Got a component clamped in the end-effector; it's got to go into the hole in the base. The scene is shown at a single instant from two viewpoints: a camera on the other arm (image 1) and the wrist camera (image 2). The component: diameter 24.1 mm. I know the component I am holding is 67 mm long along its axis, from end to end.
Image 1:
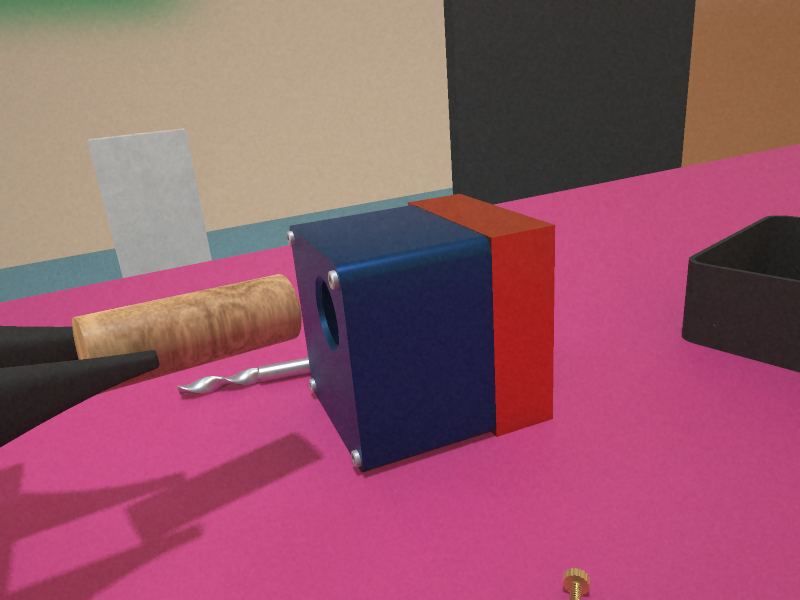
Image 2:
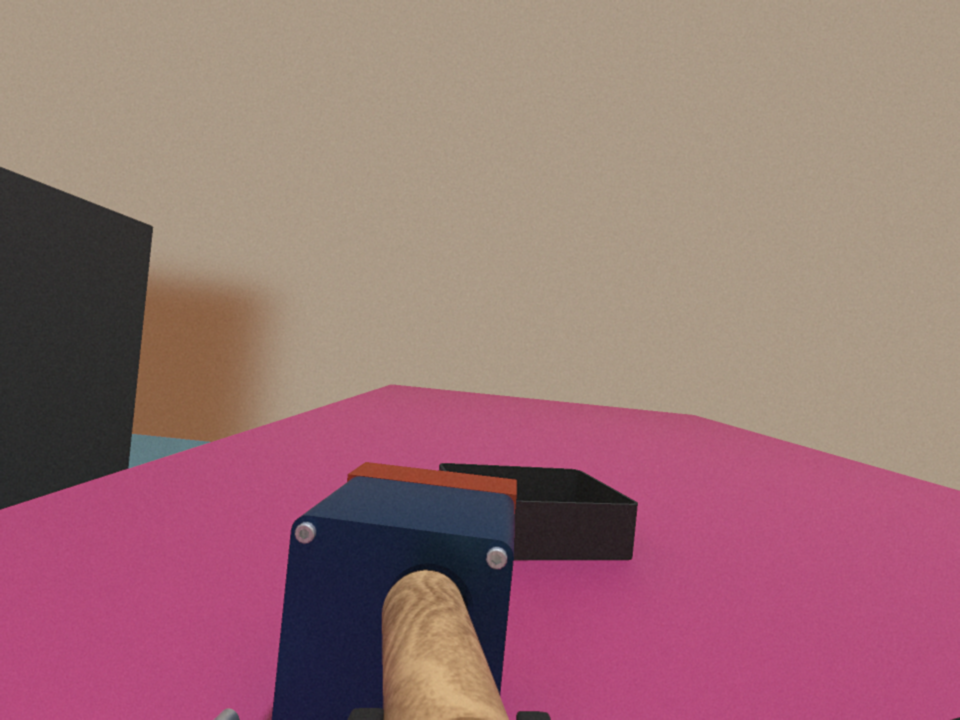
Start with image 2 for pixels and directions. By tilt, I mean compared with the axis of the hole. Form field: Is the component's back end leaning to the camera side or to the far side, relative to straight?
The back end leans 7.7° to the camera side.
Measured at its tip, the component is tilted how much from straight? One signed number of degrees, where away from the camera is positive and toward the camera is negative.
+7.7°
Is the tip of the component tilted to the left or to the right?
The tip is tilted to the left.
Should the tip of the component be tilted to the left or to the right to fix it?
The tip should be tilted to the right.
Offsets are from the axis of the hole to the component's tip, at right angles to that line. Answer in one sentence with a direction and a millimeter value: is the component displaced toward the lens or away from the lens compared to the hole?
It is displaced 6.1 mm toward the lens.
